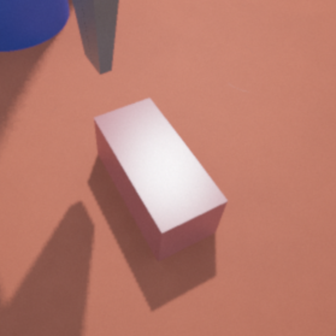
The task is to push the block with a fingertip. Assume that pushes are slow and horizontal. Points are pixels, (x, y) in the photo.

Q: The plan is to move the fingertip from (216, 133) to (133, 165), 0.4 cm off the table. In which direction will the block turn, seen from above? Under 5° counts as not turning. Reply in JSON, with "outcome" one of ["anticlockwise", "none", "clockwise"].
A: {"outcome": "anticlockwise"}
